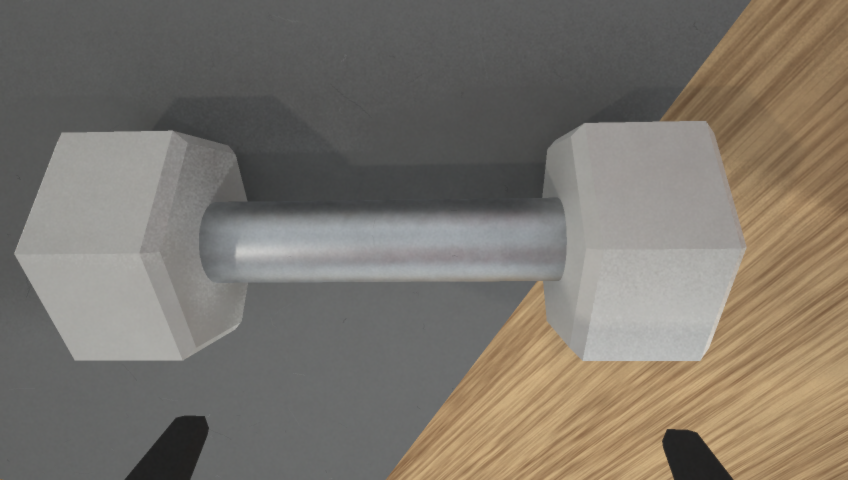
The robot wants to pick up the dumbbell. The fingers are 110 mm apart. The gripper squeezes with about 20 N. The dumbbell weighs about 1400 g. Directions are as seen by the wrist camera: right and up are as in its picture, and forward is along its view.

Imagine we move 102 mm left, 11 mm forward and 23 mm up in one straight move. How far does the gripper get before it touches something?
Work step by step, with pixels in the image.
Path of the gripper's tip: [433, 428] to [43, 325]
Height above the table: 78 mm to 60 mm
Nothing is in the way.
Answer: All the way
